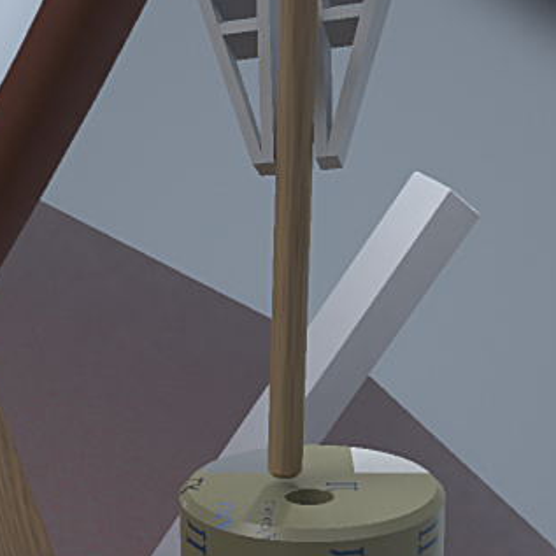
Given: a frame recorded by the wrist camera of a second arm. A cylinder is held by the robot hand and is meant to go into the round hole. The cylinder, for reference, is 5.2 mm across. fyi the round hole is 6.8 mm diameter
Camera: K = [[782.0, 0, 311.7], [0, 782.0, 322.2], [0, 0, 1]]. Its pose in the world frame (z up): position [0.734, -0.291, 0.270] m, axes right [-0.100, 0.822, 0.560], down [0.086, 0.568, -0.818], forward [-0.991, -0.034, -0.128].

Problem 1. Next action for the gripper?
Shift the cylinder 4 mm right and 6 mm toward the camera. Then push it straight in.

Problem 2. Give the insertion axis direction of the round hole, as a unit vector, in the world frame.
[-0.05, 0.56, -0.83]

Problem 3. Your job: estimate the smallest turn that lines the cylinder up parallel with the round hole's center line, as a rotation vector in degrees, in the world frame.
[2, 1, 1]

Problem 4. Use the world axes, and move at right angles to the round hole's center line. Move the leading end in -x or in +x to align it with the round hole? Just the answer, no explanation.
+x

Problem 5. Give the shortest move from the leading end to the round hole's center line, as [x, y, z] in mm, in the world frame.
[5.2, 3.6, 2.2]
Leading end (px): (284, 475)
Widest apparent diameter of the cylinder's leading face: 23 px
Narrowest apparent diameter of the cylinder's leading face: 7 px
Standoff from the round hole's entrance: 1 mm
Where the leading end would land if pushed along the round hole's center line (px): (284, 482)
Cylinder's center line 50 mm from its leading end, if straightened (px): (283, 125)
